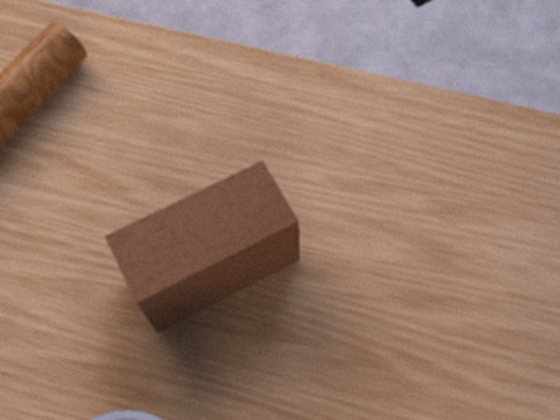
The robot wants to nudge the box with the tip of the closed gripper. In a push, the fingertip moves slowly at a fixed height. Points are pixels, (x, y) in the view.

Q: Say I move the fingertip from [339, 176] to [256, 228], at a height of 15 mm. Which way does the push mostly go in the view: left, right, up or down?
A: left

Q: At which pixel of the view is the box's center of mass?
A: [208, 249]

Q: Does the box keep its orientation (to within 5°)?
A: Yes.
